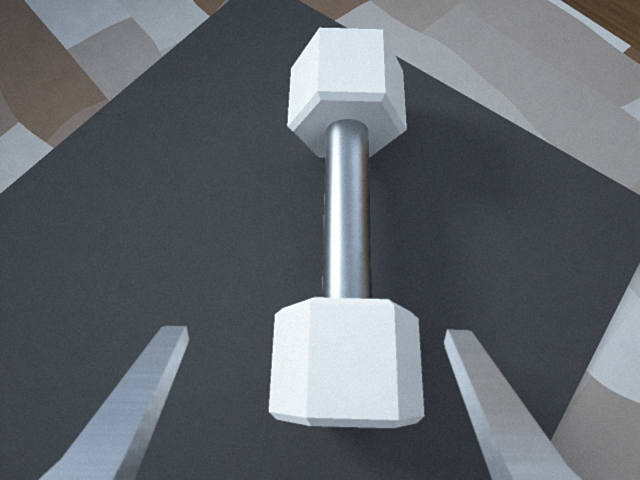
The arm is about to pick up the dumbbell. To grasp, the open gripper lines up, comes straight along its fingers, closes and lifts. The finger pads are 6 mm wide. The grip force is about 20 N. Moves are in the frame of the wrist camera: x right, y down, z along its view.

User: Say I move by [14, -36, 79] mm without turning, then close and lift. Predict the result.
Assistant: It slips out of the fingers as they lift.
